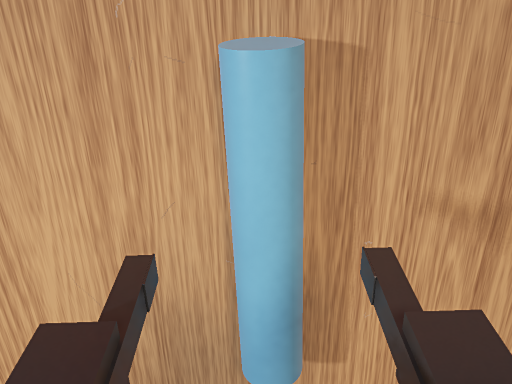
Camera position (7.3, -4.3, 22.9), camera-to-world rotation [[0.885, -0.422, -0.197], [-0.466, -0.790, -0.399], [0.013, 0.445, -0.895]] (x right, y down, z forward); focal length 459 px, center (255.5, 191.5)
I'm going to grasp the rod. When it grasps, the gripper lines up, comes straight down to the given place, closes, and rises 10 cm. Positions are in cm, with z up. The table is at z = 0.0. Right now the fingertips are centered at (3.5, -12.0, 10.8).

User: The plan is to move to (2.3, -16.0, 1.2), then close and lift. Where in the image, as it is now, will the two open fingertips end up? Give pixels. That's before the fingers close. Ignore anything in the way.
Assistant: (210, 224) and (329, 220)

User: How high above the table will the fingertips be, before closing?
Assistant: 1.2 cm

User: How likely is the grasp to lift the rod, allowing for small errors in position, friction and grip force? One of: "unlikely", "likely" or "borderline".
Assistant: likely
